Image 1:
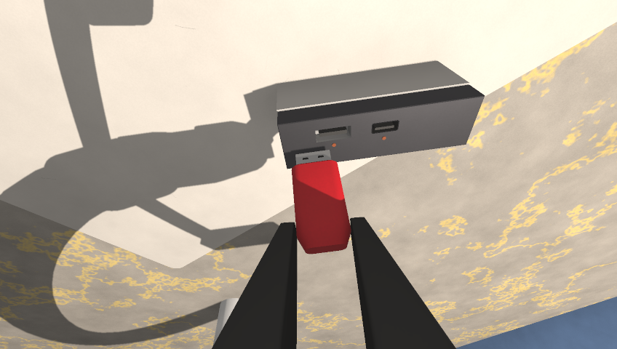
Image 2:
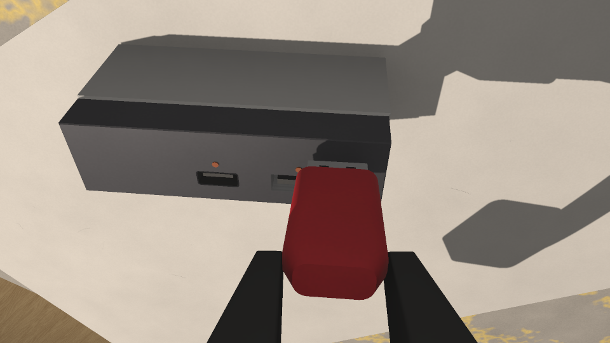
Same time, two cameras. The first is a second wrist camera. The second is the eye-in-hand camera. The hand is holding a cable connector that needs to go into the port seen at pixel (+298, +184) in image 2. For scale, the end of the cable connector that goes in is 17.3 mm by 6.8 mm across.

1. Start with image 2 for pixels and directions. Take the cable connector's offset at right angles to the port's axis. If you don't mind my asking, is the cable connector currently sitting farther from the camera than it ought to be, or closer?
closer

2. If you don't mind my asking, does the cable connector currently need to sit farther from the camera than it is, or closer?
farther

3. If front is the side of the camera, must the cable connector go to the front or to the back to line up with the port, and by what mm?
To the back, 9.6 mm.

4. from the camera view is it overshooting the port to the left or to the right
to the right

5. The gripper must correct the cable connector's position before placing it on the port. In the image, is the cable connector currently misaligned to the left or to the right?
To the right

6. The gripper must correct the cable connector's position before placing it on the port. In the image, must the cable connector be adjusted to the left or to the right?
To the left

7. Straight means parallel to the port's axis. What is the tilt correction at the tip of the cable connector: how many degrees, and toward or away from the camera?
14° toward the camera

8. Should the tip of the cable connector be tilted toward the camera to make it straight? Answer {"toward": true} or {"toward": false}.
{"toward": true}
